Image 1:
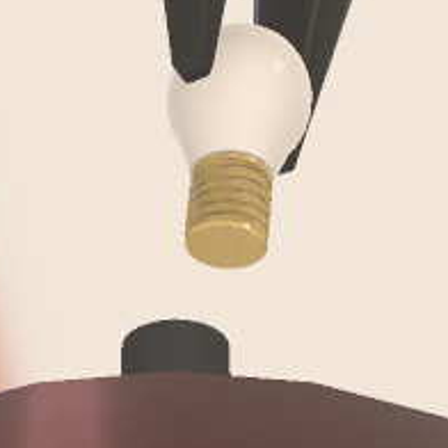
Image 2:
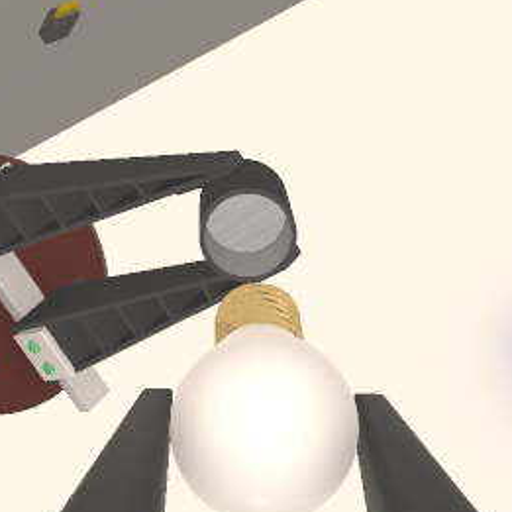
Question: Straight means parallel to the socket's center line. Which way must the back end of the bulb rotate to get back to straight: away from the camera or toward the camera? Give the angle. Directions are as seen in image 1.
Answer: Away from the camera, 4°
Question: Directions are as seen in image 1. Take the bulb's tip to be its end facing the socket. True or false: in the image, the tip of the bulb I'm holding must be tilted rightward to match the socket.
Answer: True
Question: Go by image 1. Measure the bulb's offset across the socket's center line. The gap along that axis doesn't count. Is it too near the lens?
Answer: Yes
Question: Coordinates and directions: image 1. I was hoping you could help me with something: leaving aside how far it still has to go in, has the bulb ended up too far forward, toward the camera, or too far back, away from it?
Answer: forward
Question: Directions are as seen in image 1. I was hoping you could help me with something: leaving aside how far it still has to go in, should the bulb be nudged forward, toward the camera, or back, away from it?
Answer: back
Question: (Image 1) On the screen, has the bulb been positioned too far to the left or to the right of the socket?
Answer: It has been positioned too far to the right.
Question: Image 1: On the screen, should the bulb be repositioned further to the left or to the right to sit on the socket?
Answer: It should be repositioned further to the left.
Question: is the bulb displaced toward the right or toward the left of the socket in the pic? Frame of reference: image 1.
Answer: toward the right
